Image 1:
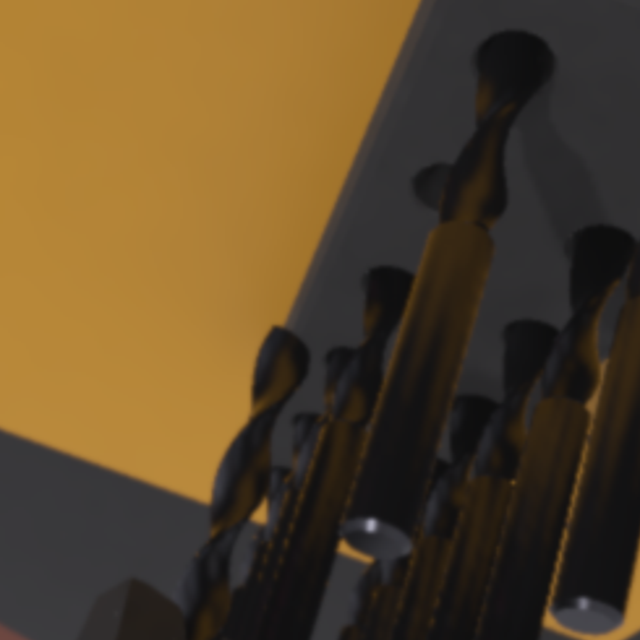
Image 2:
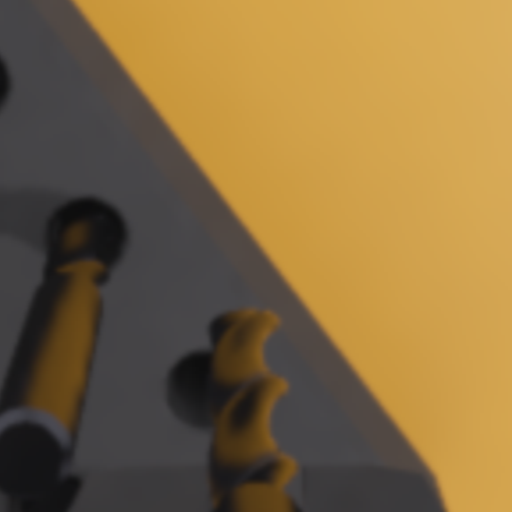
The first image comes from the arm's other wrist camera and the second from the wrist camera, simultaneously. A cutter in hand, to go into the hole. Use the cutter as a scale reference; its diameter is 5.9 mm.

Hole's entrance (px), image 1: (445, 191)
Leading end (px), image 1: (290, 340)
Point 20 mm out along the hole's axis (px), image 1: (399, 343)
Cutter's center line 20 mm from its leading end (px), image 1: (236, 499)
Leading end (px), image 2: (243, 325)
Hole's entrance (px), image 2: (203, 391)
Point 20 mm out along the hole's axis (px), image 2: (202, 479)
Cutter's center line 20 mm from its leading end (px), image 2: (249, 416)
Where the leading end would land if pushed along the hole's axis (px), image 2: (239, 260)
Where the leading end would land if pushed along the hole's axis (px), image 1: (337, 204)

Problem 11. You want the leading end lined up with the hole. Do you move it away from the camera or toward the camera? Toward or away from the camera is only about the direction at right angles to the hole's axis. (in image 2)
Away

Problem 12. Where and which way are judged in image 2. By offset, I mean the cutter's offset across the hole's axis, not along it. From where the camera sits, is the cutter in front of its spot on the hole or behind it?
in front

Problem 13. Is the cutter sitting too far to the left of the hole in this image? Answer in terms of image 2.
No
